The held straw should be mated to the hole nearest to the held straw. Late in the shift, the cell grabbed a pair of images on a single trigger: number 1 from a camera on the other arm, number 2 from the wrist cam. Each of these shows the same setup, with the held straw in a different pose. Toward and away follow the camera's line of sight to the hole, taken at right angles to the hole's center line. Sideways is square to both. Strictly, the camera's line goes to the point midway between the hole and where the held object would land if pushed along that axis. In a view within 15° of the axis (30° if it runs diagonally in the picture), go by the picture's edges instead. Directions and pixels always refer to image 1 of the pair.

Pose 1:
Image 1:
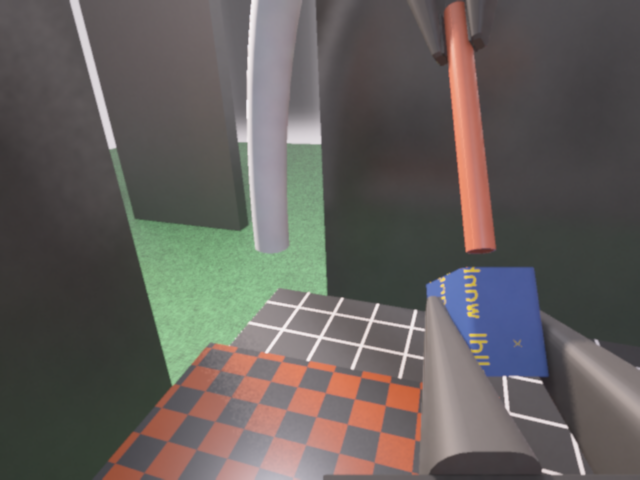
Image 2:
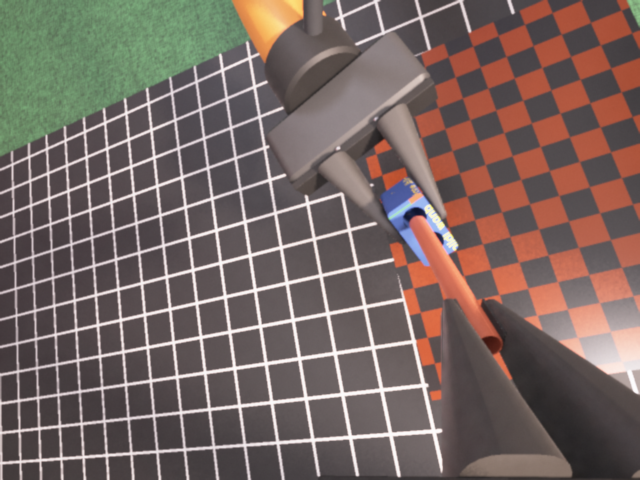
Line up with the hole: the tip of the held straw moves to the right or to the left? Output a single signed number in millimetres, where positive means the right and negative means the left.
0.0
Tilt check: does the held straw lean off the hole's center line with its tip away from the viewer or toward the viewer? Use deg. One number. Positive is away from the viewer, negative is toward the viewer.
0

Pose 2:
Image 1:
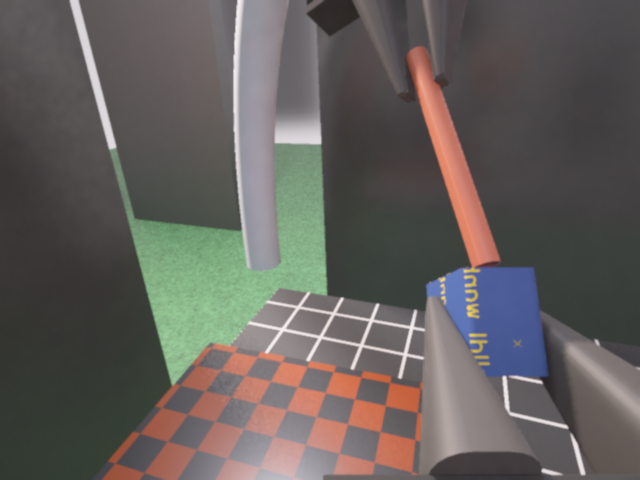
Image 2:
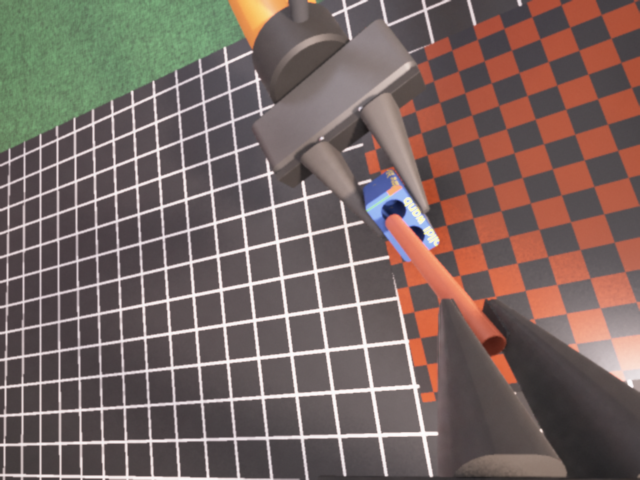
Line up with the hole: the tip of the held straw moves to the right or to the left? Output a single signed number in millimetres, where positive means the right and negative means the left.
-1.6
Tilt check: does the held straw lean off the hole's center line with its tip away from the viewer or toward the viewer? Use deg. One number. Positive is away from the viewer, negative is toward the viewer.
-4
